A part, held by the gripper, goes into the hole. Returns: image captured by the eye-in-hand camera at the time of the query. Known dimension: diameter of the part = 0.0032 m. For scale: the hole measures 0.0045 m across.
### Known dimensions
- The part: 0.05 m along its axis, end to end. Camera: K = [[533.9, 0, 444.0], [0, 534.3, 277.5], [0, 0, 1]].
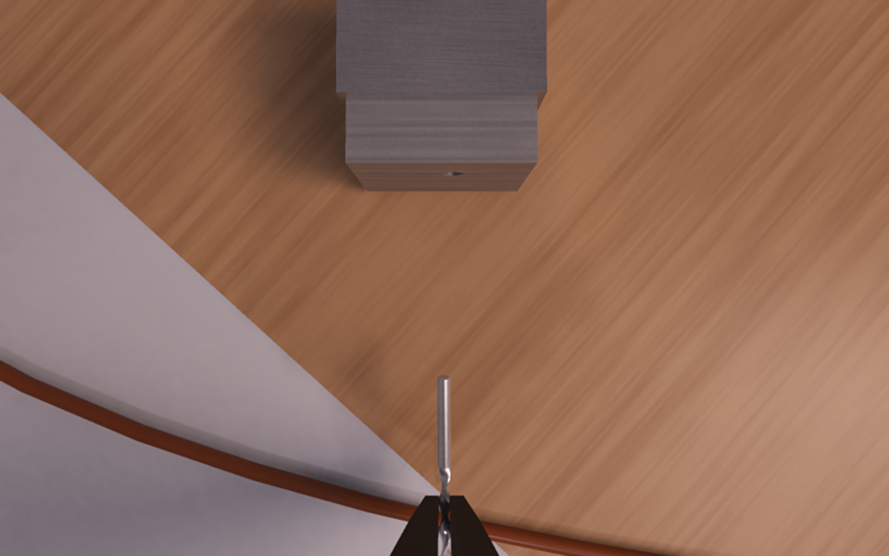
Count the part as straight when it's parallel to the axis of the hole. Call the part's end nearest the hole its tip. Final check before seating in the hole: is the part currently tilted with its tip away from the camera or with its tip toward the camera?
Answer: It is tilted with its tip 10° toward the camera.

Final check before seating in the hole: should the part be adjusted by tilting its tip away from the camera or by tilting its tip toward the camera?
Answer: It should be adjusted by tilting its tip 10° away from the camera.

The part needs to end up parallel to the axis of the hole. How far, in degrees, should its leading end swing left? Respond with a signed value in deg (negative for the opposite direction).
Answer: 0

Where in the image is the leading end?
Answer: (443,376)

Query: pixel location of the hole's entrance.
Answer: (453,174)

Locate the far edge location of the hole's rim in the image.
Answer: (453,176)

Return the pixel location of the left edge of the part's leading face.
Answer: (437,376)

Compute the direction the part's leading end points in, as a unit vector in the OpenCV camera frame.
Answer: [-0.01, -0.99, -0.14]

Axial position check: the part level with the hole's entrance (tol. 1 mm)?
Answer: no

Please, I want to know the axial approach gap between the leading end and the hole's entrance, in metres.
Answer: 0.0488 m

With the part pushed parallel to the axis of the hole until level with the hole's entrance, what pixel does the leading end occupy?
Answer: (443,170)

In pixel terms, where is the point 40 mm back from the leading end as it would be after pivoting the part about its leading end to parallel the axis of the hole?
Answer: (443,548)

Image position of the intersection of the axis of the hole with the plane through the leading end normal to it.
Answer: (453,374)
